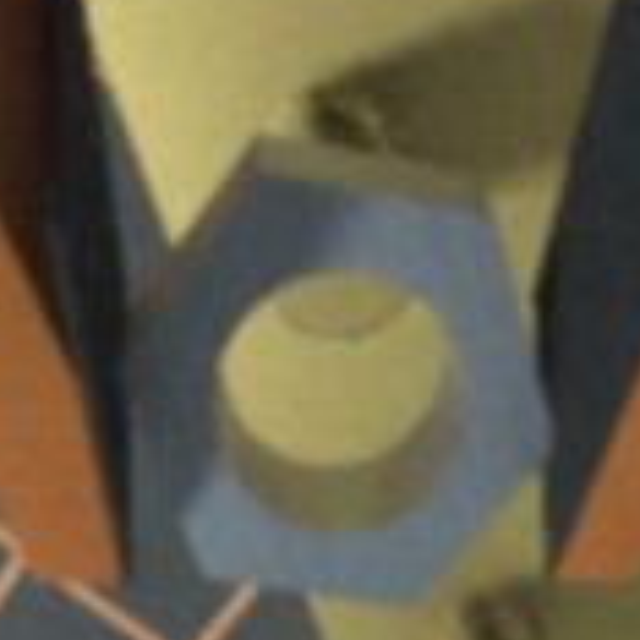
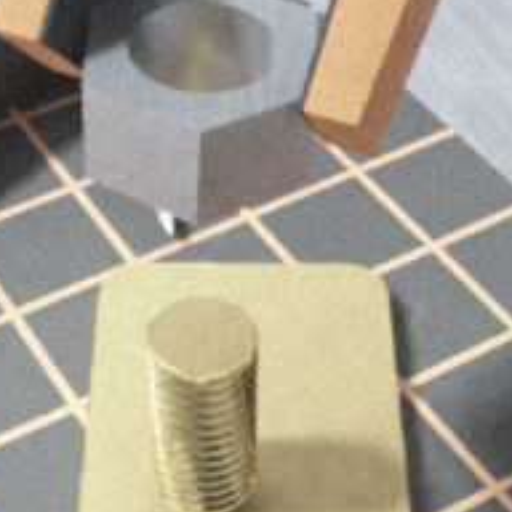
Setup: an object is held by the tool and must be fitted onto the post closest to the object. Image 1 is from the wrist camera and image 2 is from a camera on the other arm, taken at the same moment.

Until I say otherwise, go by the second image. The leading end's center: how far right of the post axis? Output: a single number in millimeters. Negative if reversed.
0

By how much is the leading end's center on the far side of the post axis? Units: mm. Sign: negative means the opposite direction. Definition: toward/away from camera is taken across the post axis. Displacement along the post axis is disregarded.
1

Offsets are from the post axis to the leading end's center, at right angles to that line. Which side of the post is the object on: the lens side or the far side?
the far side

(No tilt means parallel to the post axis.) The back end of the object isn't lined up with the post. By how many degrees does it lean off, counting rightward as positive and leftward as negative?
+3°

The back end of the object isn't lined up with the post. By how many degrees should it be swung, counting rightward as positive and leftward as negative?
-3°
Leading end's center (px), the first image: [331, 349]
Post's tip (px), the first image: [336, 249]
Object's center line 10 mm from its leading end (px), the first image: [338, 393]
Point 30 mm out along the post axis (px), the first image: [338, 352]
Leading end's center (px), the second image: [198, 141]
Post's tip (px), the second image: [202, 333]
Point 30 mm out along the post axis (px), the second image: [199, 166]
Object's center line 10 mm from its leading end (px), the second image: [201, 72]
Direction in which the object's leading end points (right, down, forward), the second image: [-0.02, 0.63, 0.78]
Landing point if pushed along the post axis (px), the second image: [201, 327]
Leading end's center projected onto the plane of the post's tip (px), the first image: [330, 236]
